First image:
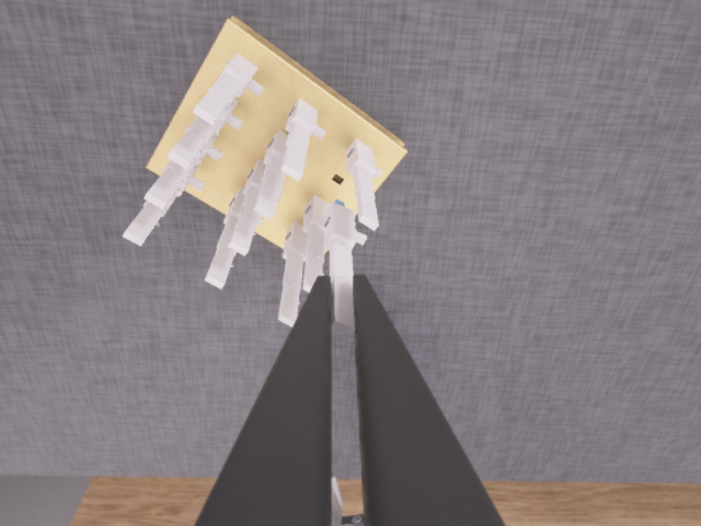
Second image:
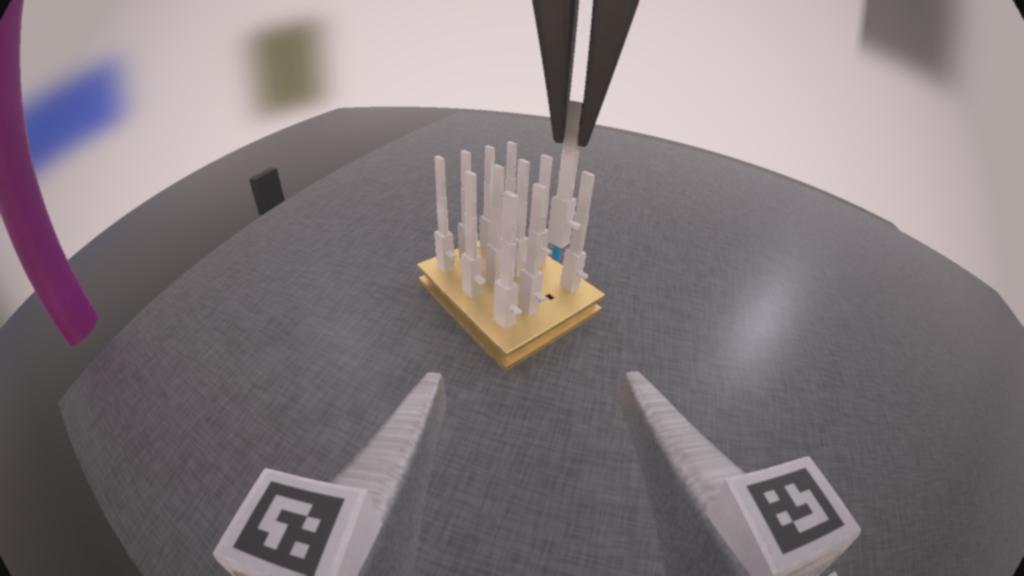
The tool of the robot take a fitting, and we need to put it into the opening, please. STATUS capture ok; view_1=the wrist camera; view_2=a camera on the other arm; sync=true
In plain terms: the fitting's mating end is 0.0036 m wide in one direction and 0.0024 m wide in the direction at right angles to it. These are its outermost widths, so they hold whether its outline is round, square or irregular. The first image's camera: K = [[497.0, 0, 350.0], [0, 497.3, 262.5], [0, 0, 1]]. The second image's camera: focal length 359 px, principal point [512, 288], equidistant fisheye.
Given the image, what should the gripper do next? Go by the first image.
Twist the fitting 10.4 degrees clockwise, as seen from its rear end. Then slide it straight in.

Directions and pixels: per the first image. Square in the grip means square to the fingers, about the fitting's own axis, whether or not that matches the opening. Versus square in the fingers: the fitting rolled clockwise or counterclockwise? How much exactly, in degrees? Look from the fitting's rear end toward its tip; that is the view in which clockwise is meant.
Can't tell exactly from this view: somewhere between 51.0 degrees clockwise and 19.0 degrees clockwise. I'd look again from closer, or from another side.
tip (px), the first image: [338, 203]
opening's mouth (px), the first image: [337, 179]
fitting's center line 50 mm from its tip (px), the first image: [341, 274]
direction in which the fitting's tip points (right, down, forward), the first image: [-0.04, -0.52, 0.85]
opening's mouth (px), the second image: [549, 296]
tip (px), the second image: [555, 259]
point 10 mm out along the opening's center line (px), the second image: [552, 281]
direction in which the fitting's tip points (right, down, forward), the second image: [-0.05, 0.77, 0.63]
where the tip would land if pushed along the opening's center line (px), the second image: [550, 297]
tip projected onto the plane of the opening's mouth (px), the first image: [338, 179]
